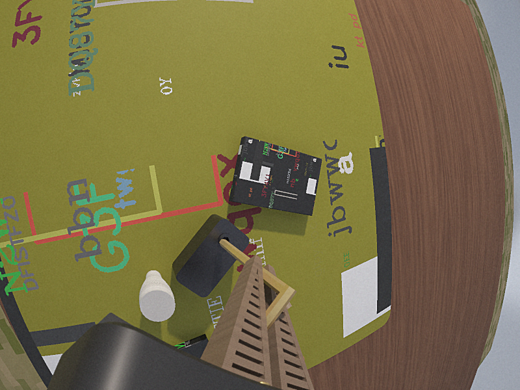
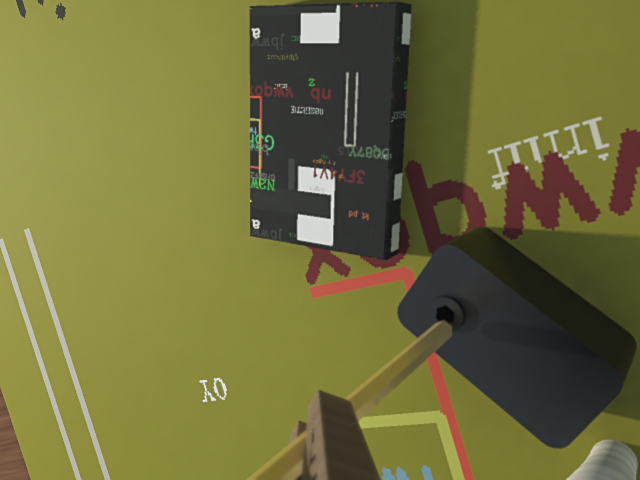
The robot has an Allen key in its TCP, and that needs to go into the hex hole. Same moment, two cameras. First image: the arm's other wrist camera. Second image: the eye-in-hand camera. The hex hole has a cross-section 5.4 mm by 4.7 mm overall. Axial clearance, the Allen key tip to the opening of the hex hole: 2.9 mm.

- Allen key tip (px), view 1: (222, 242)
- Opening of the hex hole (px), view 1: (225, 240)
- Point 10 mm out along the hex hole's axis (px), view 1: (230, 243)
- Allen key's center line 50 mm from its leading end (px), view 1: (252, 265)
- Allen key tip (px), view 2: (444, 329)
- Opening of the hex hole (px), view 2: (445, 315)
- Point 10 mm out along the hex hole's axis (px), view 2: (429, 327)
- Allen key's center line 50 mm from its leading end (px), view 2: (346, 414)
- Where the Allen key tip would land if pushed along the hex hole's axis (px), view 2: (448, 325)
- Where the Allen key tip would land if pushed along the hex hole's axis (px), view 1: (221, 241)
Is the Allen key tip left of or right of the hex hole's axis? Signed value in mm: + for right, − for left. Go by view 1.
-2.7
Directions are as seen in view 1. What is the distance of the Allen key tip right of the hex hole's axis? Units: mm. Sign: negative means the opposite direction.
-2.7
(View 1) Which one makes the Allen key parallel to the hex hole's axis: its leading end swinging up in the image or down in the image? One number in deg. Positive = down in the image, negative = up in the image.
0
